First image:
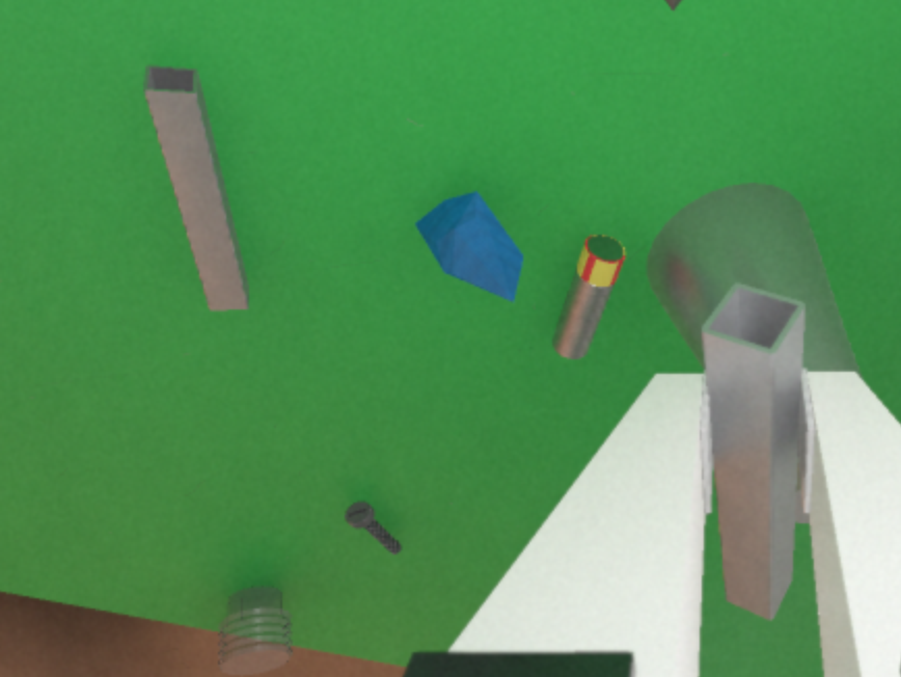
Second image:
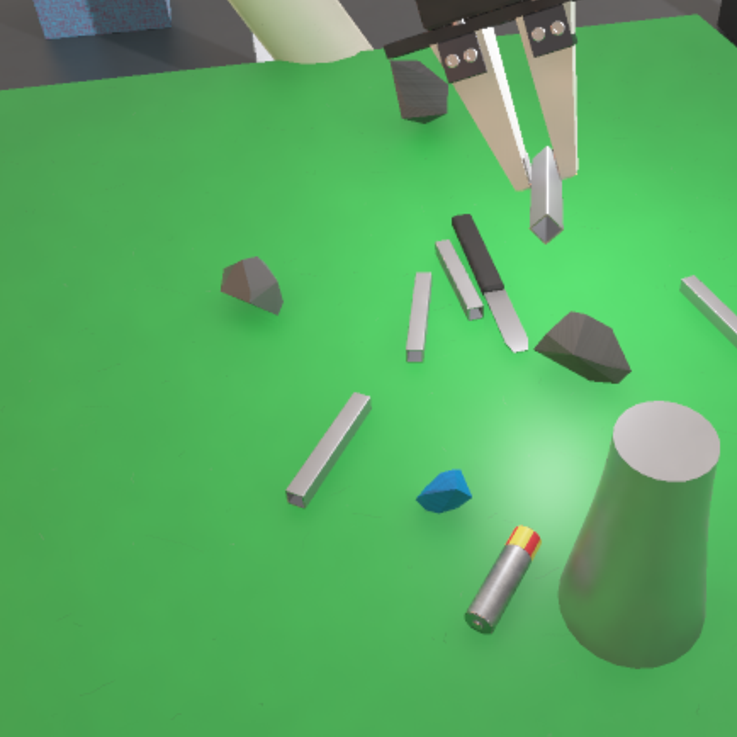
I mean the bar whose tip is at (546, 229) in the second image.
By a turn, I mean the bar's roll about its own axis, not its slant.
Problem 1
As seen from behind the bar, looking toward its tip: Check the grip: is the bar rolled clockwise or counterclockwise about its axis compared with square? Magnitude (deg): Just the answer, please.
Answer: 26.5 deg clockwise
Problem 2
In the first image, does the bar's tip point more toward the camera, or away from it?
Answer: away
